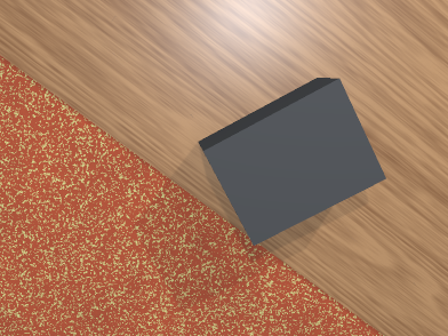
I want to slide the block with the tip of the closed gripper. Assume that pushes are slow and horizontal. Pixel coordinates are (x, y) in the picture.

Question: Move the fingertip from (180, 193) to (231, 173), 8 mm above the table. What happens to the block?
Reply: It slides along with almost no turn.
